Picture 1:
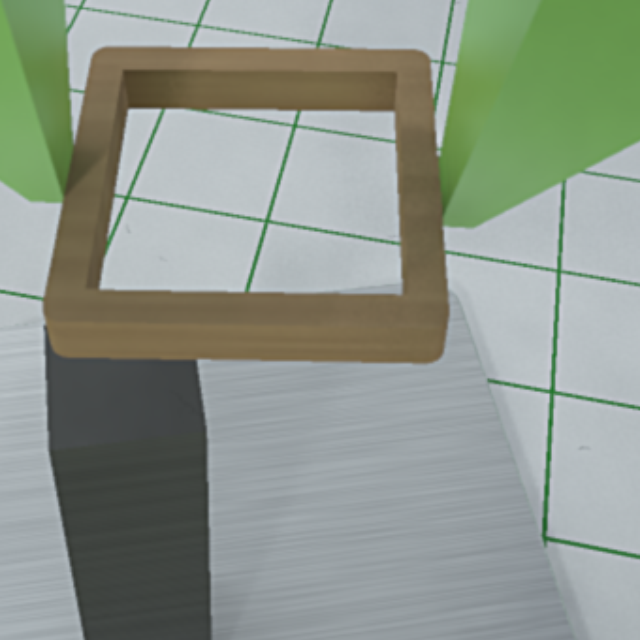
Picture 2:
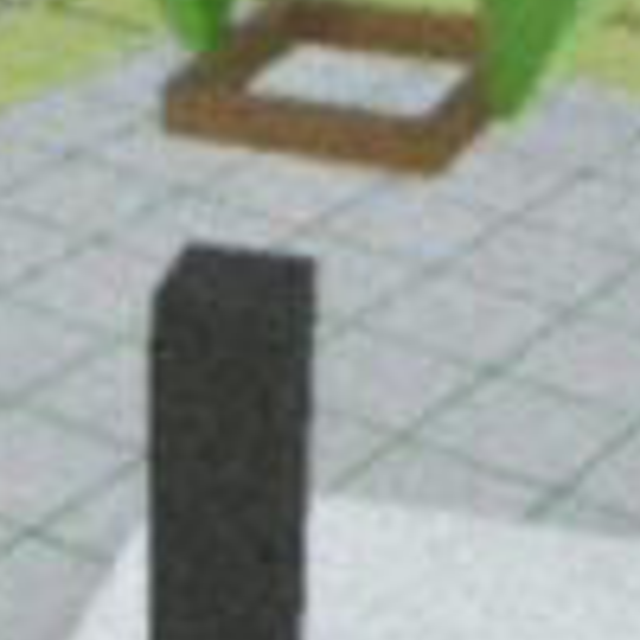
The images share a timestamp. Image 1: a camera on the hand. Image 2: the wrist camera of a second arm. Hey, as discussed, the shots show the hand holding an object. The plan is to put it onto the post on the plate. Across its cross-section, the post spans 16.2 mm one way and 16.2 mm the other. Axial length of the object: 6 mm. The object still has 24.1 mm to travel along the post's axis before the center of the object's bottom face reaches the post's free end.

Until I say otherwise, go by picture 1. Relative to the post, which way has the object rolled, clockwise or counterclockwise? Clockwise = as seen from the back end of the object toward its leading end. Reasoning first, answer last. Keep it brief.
Across its leading end, its midline runs from [76, 208] to [434, 214]
Matched to the post, that would run from [75, 235] to [429, 187]
So it's rolled about 11° clockwise
=> Clockwise

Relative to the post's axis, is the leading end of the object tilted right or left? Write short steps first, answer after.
Leading end at [254, 211]
10 mm back along its center line: [251, 137]
If it were straight, that would be at [256, 133]
The difference has a component of 5.5 px left
At about 11.29 px/mm, that's 5.5 / 11.29 = 0.5 mm
Its back end leans asin(0.5 / 10) = 3° that way, so its leading end points right
=> Right

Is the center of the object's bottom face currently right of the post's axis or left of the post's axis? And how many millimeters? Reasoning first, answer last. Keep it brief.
Leading end at [254, 211], post at [122, 376]
Gap along the axis ≈ 24.1 mm
Pushed straight on, it lands at [251, 364]
Its miss has a component of 129.3 px right
Scale that way ≈ 9.33 px/mm
Offset = 129.3 / 9.33 = 13.9 mm
=> 13.9 mm right

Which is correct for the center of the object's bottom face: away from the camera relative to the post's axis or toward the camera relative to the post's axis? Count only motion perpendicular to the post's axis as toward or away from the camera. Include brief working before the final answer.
Picture 1: leading end at [254, 211], post at [122, 376]
Picture 2: leading end at [356, 100], post at [235, 276]
Let g be the gap along the axis, d the offset away from picture 1's camera, and s the offset to the right in picture 1
s ≈ 13.9 mm
In picture 1 it looks 13.7 mm out along the axis: 0.59 g + 0.81 d - 0.07 s = 13.7
In picture 2 it looks 20.1 mm out along the axis: 0.9 g + 0.41 d - 0.14 s = 20.1
Solving: g = 24.3 mm, d = 0.4 mm
=> Away

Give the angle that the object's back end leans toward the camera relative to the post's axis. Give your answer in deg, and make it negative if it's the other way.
3
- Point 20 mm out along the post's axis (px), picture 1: [109, 252]
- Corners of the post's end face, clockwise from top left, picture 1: [43, 324], [189, 308], [207, 431], [48, 450]
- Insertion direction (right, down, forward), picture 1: [-0.03, 0.71, 0.71]
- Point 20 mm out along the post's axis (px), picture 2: [238, 118]
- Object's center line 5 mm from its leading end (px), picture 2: [355, 59]
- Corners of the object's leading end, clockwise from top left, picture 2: [155, 135], [284, 30], [546, 66], [439, 181]
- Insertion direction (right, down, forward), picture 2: [-0.03, 0.94, 0.33]
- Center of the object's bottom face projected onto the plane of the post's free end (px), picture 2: [348, 292]
